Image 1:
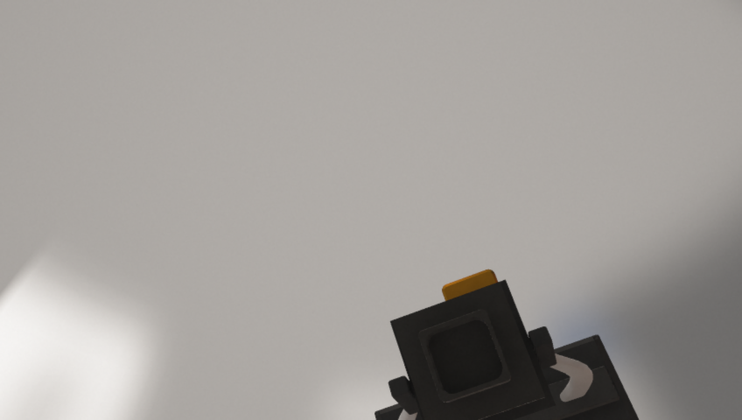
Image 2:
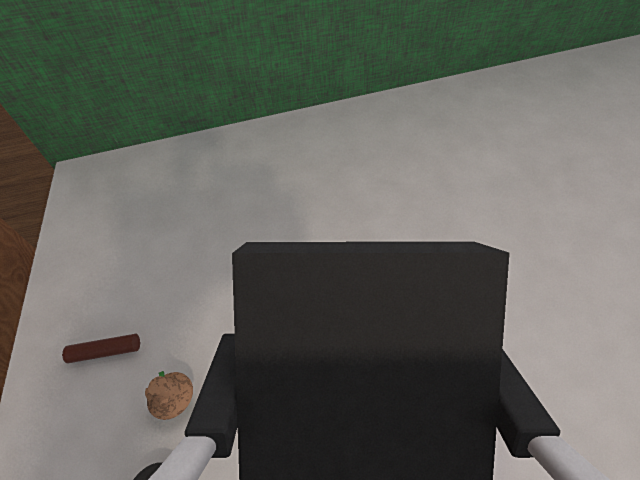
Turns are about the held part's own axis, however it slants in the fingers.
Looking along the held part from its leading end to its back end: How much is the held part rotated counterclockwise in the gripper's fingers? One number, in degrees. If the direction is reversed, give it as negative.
0

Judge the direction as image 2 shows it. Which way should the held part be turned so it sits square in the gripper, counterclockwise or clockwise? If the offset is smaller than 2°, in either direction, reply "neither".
neither
